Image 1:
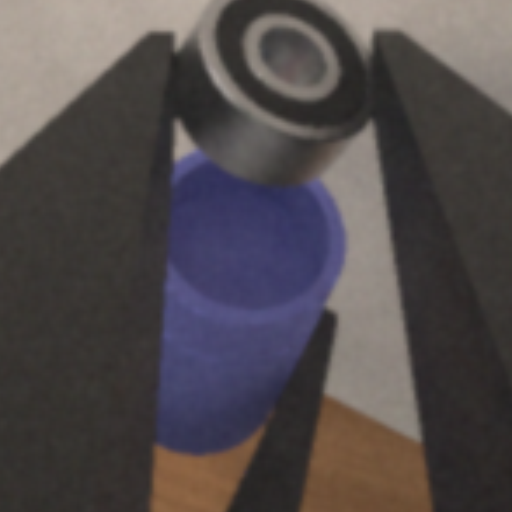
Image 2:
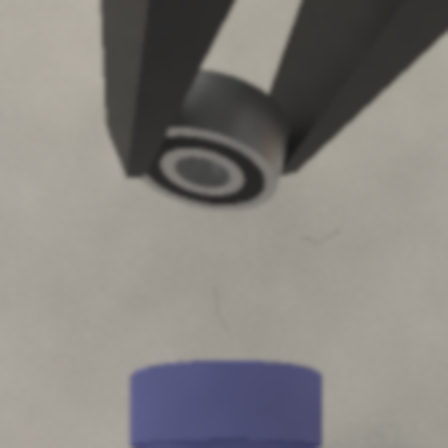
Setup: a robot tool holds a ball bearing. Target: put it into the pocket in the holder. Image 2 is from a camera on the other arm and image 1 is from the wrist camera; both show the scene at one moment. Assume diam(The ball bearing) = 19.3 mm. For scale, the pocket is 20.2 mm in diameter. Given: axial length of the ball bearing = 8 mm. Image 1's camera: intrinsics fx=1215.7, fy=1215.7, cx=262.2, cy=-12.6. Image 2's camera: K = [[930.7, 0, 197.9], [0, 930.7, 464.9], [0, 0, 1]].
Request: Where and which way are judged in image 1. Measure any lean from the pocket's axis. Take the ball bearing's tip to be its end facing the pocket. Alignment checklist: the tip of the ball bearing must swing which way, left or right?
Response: right
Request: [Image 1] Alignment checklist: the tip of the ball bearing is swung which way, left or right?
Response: left
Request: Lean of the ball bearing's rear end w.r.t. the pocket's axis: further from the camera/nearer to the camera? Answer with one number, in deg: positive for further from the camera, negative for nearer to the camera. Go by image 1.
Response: 6
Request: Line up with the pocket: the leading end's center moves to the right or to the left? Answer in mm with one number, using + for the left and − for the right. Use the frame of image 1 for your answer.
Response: -3
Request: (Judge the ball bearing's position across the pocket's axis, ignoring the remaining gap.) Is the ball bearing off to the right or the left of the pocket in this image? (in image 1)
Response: The left
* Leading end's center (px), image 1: (257, 103)
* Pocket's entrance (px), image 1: (246, 229)
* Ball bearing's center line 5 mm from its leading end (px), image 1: (278, 75)
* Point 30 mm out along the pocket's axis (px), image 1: (299, 80)
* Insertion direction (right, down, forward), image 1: [-0.18, 0.64, 0.75]
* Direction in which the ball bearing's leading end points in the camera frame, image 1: [-0.42, 0.62, 0.66]
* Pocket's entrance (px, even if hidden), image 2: (225, 374)
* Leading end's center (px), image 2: (202, 172)
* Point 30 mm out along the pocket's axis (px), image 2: (225, 142)
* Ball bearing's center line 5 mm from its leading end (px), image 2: (210, 137)
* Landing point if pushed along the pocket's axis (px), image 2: (202, 373)
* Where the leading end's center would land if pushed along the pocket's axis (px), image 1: (217, 227)
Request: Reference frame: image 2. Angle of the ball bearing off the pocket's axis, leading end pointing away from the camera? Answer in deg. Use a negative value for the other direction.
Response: -9
